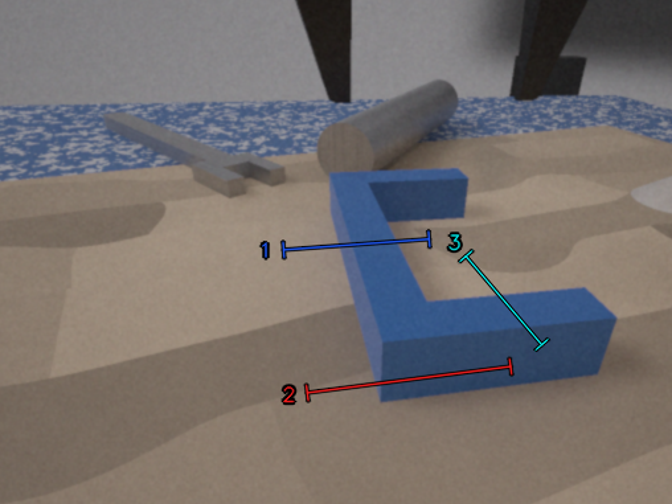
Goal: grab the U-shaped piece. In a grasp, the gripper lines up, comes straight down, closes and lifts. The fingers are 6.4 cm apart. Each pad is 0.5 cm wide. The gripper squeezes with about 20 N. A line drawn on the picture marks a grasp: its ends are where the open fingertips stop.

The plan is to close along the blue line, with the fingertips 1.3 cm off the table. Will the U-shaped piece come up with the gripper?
Yes.
